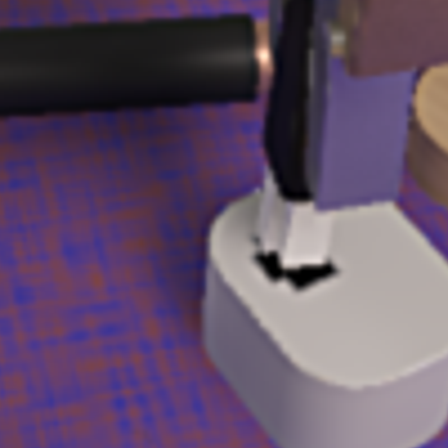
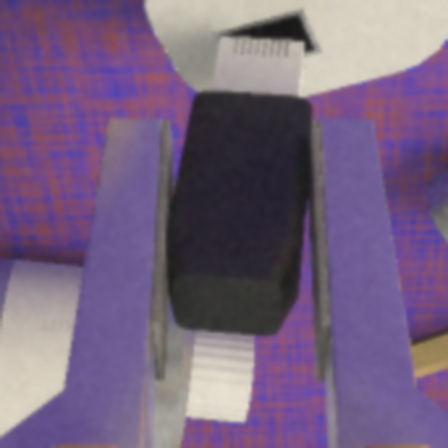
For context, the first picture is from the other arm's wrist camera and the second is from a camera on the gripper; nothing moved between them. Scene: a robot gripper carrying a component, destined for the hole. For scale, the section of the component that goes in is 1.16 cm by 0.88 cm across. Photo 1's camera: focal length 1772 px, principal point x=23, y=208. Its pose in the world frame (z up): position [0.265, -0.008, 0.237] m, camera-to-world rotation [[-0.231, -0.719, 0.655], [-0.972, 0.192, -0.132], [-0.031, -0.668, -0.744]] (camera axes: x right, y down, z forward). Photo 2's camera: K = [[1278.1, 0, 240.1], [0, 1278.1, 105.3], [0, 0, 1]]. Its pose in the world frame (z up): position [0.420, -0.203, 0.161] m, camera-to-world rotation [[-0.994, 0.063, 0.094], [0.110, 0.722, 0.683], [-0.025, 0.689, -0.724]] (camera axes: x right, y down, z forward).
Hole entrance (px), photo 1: x=294, y=254
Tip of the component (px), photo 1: x=294, y=240
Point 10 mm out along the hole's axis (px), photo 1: x=300, y=212
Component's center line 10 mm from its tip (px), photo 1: x=303, y=193
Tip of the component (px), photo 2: x=262, y=57
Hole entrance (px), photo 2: x=267, y=43
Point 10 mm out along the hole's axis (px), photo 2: x=266, y=91
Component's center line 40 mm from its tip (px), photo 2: x=233, y=263
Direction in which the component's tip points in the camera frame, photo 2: [0.10, -0.63, 0.77]
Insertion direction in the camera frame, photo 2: [0.02, -0.69, 0.72]
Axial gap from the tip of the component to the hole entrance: 2.8 mm
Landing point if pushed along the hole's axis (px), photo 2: x=262, y=44
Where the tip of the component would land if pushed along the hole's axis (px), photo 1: x=292, y=251
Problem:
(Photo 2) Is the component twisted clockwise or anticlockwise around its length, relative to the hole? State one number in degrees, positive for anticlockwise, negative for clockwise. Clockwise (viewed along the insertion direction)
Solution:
-21
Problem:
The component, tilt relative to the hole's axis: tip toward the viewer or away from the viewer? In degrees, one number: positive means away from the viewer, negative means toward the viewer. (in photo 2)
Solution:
4
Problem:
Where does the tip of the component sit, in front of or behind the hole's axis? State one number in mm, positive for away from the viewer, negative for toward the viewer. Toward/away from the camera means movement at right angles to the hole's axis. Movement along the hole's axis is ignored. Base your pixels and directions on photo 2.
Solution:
0.2
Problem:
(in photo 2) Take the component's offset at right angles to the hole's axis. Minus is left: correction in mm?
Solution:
0.7 mm
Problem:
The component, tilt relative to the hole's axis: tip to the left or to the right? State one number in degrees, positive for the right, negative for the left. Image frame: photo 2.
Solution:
4
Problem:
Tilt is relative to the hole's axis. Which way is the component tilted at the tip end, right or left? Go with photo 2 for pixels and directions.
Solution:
Right
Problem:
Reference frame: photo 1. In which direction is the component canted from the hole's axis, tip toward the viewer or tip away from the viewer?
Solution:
Toward
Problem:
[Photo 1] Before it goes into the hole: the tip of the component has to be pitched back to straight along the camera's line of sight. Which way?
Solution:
Away from the lens
